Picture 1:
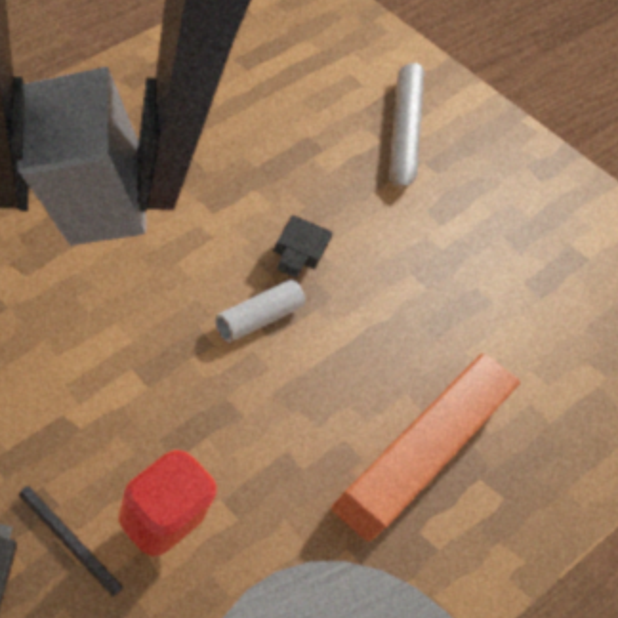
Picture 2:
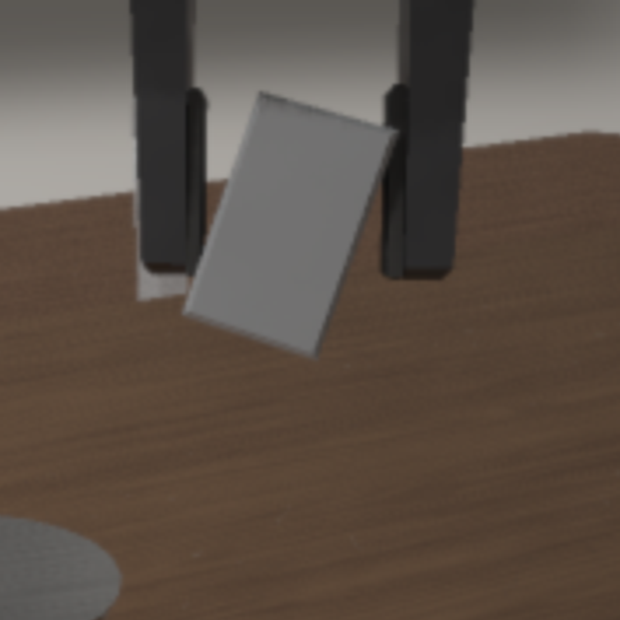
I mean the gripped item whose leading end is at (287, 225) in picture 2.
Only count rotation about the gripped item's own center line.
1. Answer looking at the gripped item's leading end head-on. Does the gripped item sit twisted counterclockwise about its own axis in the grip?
no

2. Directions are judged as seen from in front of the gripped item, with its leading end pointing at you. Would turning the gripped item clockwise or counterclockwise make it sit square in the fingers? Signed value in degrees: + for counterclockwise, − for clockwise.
18

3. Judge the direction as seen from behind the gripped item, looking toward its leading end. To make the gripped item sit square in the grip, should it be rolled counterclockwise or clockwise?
clockwise
